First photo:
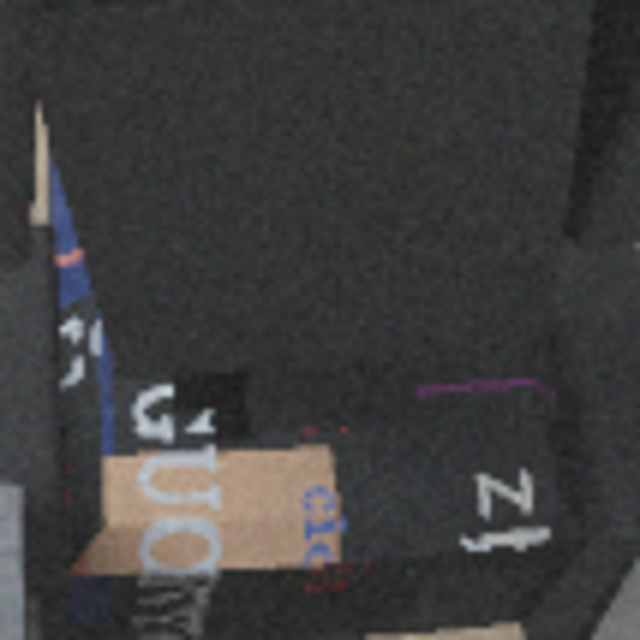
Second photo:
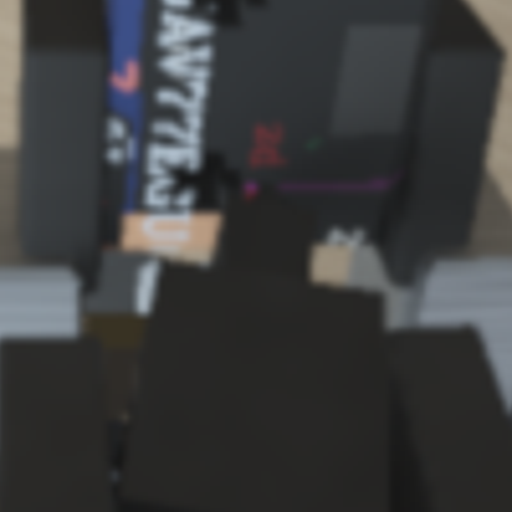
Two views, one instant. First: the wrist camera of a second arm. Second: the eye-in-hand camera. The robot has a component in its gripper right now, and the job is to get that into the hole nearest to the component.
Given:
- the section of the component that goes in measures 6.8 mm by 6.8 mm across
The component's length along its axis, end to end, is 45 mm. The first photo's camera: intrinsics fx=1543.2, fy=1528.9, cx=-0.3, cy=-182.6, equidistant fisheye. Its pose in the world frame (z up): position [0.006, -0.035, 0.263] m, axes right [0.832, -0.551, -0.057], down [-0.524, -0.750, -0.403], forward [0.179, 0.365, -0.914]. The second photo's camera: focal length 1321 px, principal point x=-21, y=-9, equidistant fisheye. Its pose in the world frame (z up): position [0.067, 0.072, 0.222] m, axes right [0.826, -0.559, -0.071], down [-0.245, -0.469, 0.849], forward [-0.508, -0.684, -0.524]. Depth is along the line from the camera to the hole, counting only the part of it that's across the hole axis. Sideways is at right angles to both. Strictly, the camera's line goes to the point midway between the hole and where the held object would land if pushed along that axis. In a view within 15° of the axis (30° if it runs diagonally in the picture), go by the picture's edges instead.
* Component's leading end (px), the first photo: x=329, y=380
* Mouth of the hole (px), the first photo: x=235, y=388
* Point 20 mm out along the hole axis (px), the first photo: x=281, y=191
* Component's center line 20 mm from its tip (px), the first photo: x=317, y=187
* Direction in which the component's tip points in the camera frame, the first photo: [0.19, 0.75, 0.63]
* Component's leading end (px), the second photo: x=262, y=207
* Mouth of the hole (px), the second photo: x=209, y=180
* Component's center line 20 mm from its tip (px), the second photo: x=251, y=355
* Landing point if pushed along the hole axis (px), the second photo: x=258, y=190
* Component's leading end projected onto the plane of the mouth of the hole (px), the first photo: x=321, y=403
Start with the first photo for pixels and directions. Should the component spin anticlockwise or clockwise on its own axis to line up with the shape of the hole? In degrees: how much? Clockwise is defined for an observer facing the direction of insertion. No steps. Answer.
Anticlockwise, 3.4°
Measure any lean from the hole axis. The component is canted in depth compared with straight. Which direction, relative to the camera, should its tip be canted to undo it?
Toward the camera
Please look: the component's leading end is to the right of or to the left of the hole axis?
Right
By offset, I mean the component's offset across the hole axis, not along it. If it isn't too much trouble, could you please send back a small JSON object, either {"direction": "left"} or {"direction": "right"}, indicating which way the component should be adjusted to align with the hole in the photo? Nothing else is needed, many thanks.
{"direction": "left"}
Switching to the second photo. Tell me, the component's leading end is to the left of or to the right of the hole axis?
Right
